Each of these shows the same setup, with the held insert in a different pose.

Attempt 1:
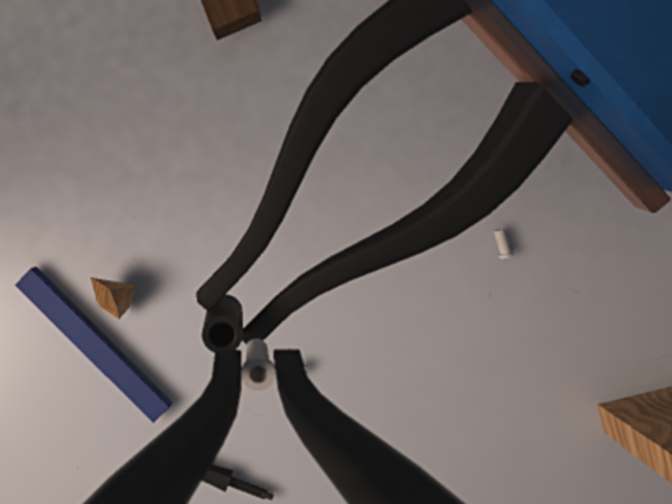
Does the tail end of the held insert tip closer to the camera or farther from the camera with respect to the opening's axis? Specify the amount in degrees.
0 degrees
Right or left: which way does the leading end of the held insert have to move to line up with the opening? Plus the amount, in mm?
Left, 10.2 mm
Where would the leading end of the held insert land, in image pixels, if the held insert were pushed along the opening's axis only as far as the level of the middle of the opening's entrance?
(255, 335)

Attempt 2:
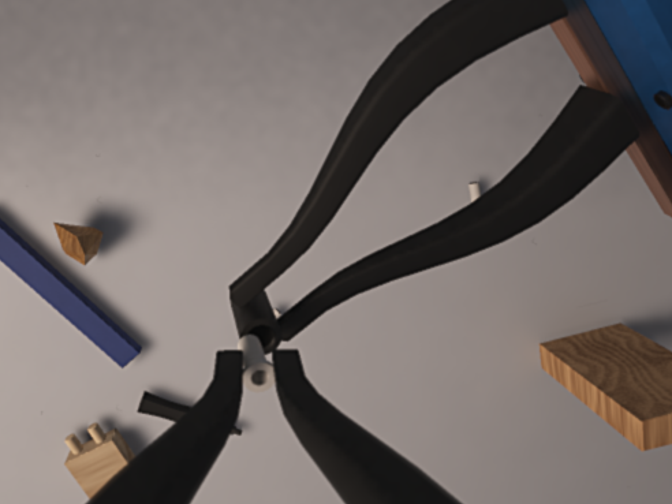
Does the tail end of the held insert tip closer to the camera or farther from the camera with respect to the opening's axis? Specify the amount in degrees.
Closer, 3 degrees
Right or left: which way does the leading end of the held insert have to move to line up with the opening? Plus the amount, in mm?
Right, 4.0 mm
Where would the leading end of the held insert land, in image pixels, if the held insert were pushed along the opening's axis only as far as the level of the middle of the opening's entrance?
(247, 338)

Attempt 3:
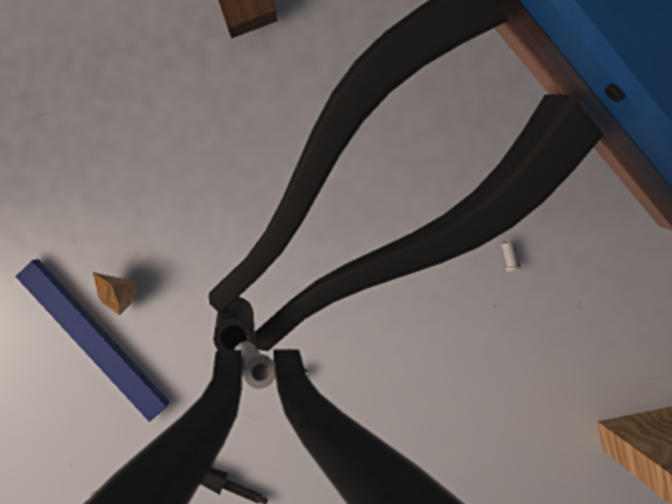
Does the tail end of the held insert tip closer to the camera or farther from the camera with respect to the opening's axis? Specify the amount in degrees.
Closer, 5 degrees
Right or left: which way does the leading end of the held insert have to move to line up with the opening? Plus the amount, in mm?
Left, 3.3 mm
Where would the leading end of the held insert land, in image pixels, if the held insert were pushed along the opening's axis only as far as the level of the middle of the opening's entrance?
(245, 342)

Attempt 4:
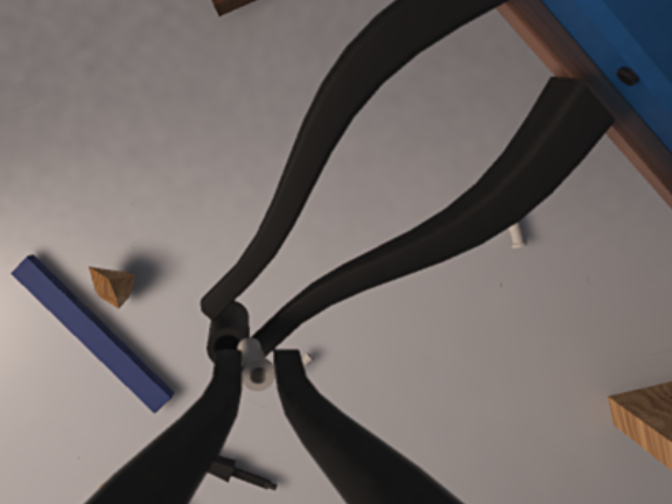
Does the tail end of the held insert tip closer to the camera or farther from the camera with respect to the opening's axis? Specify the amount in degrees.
Closer, 1 degree
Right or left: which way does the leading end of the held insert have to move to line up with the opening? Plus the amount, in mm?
Left, 5.9 mm
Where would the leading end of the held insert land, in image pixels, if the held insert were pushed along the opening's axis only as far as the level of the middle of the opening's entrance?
(249, 347)

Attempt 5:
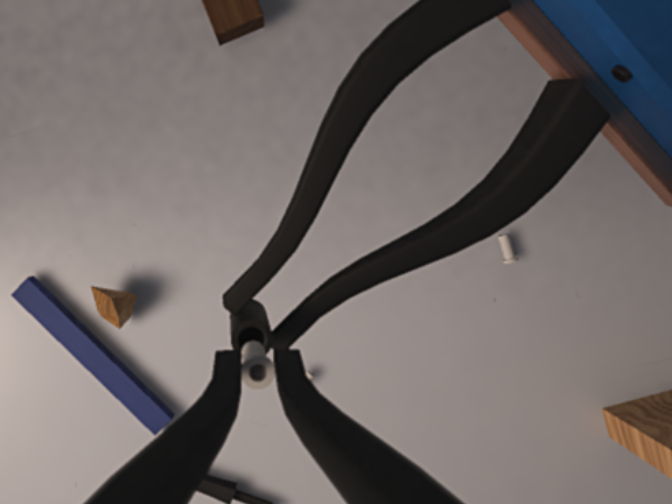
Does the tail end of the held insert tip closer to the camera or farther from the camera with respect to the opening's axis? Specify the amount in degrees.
Closer, 3 degrees
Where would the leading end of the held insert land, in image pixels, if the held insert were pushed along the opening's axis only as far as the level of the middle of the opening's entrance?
(252, 345)

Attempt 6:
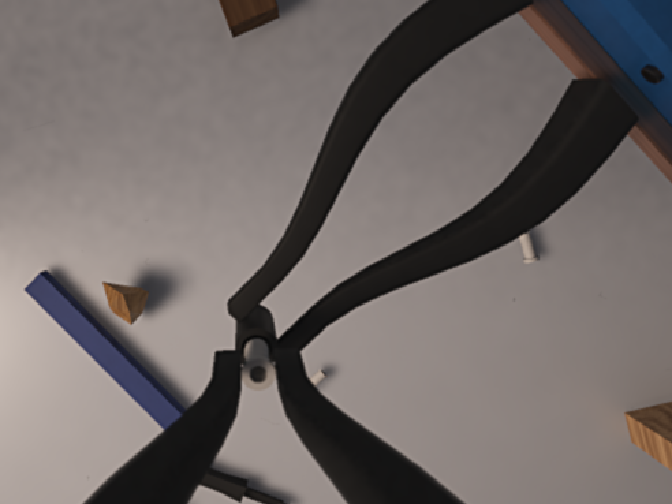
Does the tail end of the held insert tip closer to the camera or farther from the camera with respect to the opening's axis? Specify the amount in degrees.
0 degrees
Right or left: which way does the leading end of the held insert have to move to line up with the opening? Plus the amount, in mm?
0.0 mm
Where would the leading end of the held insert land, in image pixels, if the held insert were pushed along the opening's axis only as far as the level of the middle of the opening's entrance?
(256, 348)

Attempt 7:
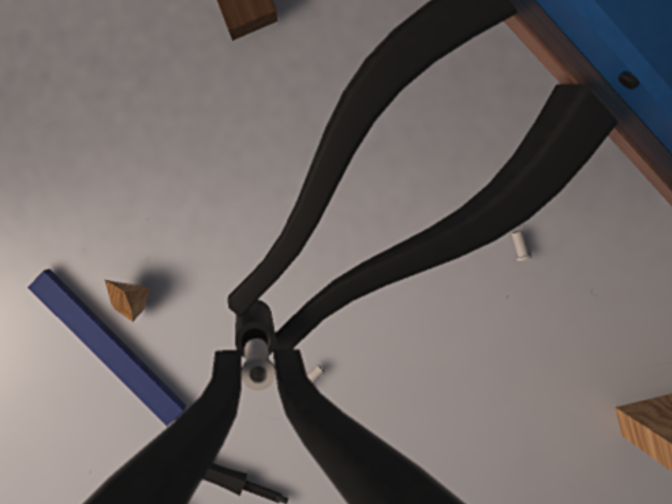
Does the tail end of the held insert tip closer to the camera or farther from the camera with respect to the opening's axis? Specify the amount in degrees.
0 degrees
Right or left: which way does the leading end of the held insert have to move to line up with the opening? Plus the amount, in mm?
Left, 0.1 mm
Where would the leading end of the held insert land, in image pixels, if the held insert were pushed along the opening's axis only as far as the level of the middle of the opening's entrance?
(255, 339)

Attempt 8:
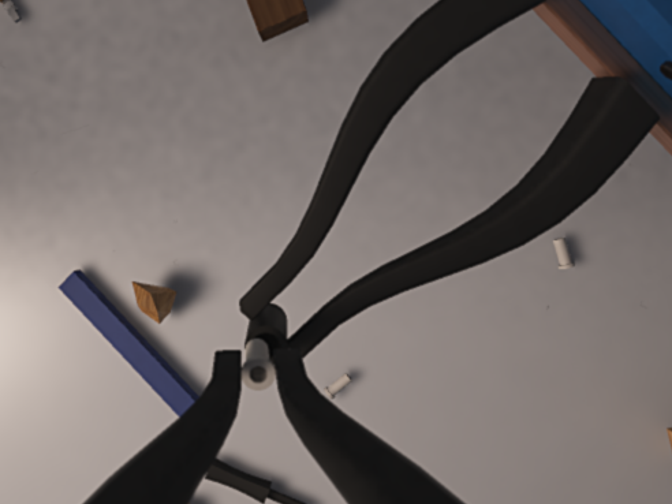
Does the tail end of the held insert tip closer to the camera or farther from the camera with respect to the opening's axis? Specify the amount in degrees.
0 degrees
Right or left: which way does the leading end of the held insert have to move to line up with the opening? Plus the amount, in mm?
Right, 2.6 mm
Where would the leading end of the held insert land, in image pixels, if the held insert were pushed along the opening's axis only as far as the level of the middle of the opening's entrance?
(257, 346)
